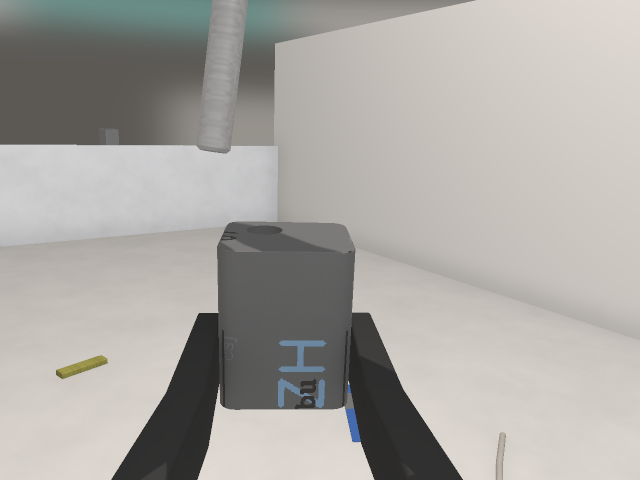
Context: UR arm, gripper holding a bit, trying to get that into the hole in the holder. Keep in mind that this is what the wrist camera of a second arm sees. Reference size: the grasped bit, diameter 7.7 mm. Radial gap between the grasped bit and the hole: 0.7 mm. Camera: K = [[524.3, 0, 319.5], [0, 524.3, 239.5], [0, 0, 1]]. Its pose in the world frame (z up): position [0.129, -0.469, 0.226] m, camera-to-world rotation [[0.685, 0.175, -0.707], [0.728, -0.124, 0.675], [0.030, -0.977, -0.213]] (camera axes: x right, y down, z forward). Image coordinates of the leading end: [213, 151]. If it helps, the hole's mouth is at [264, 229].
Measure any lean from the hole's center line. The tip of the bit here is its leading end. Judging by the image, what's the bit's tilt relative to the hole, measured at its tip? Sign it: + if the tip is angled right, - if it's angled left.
-7°

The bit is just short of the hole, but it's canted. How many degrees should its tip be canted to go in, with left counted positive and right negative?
-7°

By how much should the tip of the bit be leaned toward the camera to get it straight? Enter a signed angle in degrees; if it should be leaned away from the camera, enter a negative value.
-10°

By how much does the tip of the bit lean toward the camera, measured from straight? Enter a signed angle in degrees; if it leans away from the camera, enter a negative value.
10°

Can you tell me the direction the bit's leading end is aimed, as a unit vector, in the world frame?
[0.02, -0.16, -0.99]

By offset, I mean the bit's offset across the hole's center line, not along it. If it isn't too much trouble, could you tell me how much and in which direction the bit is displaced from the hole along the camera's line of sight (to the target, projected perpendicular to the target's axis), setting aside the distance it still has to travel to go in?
7 mm toward the camera

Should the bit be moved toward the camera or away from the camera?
away from the camera

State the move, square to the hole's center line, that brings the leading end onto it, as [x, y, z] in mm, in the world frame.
[1.5, 13.7, 0.4]

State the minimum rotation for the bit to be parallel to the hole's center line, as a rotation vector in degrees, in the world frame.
[11, 4, 0]
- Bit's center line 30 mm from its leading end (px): [228, 16]
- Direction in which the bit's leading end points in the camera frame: [-0.13, 0.99, 0.09]
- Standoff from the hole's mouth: 0.020 m
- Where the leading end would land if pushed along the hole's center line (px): [214, 236]
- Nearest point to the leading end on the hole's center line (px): [265, 149]
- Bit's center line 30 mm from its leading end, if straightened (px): [210, 9]
